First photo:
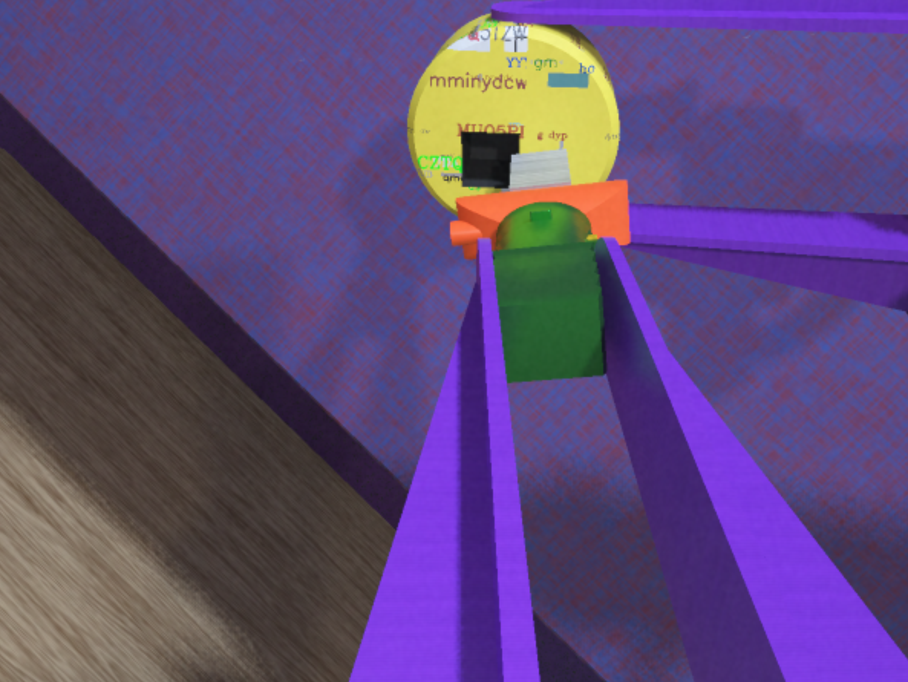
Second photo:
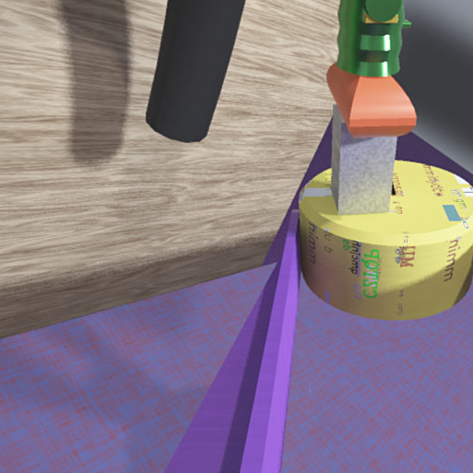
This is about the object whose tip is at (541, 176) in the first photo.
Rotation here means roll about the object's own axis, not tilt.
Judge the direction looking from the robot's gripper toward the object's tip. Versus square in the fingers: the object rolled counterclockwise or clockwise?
counterclockwise

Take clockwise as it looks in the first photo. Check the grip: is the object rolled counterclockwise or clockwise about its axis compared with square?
counterclockwise

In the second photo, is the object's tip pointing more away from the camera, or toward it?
away

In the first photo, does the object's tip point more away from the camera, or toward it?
away
